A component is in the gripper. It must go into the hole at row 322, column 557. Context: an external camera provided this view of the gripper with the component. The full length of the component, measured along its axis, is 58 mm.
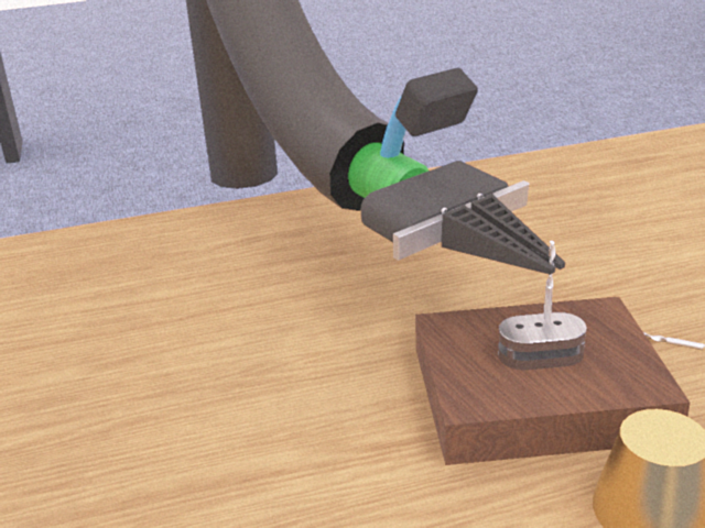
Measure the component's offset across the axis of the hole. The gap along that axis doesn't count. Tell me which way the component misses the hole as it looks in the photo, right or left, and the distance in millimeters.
Left, 7 millimeters
